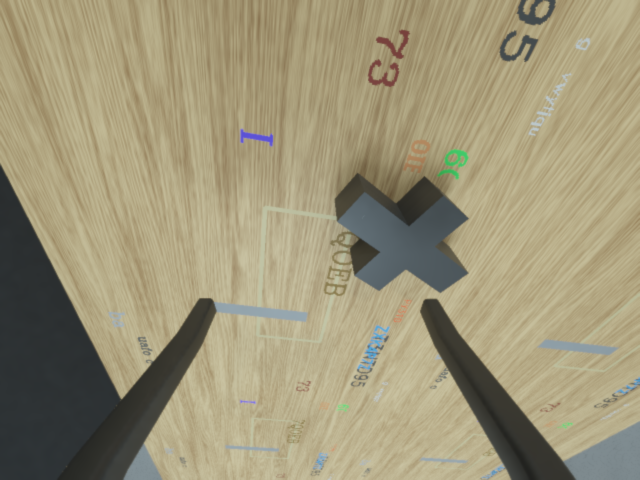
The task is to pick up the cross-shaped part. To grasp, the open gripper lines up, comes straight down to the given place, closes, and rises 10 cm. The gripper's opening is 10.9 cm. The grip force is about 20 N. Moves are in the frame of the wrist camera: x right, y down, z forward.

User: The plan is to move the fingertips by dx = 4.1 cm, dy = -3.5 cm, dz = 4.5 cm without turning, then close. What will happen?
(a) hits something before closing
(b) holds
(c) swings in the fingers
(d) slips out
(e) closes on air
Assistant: b

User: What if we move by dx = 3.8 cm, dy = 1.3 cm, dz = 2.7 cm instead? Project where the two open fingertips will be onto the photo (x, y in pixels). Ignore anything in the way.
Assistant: (292, 315) and (465, 316)

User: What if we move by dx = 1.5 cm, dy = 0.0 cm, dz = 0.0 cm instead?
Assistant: (243, 305) and (449, 306)

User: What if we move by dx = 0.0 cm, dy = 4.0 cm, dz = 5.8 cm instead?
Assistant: (246, 339) and (391, 339)

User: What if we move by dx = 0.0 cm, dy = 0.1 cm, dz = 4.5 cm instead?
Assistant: (240, 290) and (396, 291)

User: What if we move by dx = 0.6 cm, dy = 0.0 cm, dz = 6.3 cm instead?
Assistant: (256, 285) and (397, 285)

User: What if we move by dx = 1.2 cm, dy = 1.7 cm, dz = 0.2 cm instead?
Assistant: (238, 337) and (441, 337)

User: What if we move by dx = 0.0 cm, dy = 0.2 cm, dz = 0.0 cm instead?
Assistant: (215, 310) and (421, 310)

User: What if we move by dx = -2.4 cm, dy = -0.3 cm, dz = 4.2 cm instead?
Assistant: (205, 286) and (363, 286)
